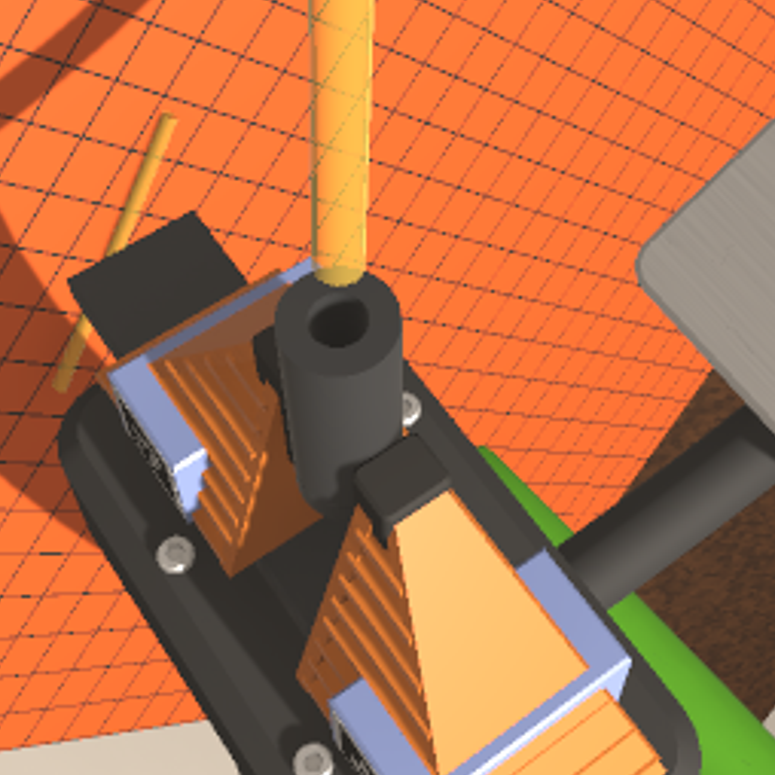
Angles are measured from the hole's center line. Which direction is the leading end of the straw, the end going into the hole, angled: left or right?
left
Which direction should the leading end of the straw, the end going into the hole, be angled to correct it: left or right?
right
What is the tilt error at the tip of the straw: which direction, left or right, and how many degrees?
Left, 3°
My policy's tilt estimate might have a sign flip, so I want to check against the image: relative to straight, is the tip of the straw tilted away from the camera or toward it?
The tip is tilted toward the camera.
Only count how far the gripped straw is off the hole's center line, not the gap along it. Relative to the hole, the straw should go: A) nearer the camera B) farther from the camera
A
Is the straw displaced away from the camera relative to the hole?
Yes
